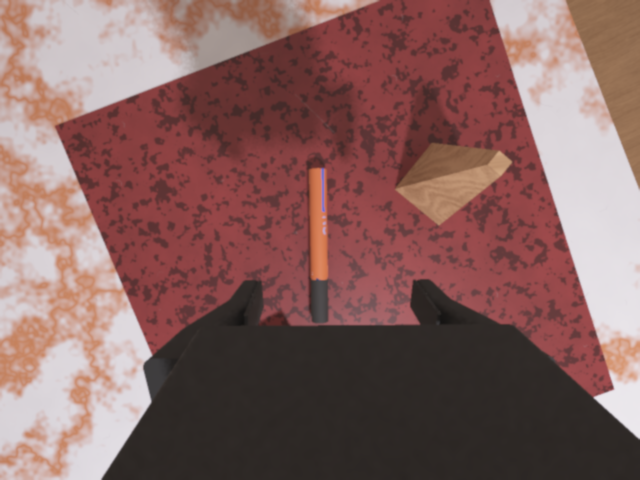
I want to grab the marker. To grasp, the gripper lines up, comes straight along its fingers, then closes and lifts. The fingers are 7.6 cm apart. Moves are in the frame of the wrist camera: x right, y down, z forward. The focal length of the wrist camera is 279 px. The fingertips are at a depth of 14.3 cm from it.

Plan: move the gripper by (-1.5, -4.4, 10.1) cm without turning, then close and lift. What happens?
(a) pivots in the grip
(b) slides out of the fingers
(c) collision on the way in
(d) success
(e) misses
e
